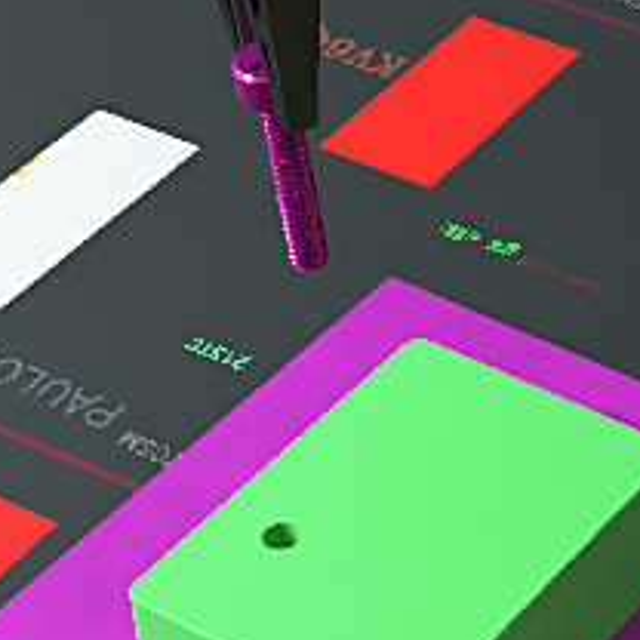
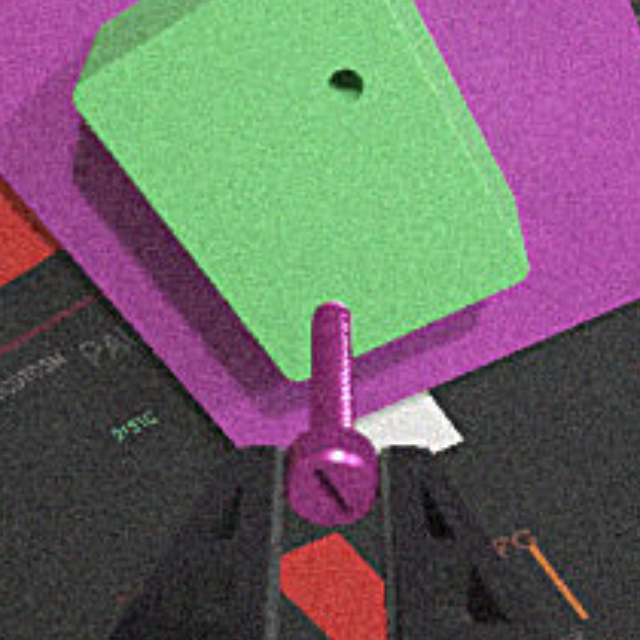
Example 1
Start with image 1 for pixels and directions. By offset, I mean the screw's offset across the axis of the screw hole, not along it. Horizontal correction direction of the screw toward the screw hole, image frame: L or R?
L
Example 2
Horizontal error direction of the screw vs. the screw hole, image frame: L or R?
R
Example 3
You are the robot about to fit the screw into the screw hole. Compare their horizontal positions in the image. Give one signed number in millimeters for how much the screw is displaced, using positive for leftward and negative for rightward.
-9.2 mm
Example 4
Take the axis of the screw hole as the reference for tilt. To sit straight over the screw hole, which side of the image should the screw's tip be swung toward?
Left
